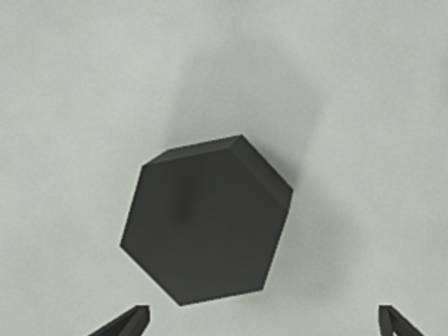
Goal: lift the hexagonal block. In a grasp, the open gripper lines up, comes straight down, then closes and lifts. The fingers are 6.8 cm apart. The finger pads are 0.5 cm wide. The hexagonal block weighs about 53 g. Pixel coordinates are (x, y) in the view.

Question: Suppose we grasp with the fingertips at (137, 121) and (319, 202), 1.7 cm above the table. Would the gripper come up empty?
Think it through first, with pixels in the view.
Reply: Way in: clear.
The fingers overlap it by 1.1 cm from their tips.
They meet a corner or a slope.
That's too steep for friction to hold.
Answer: Yes.
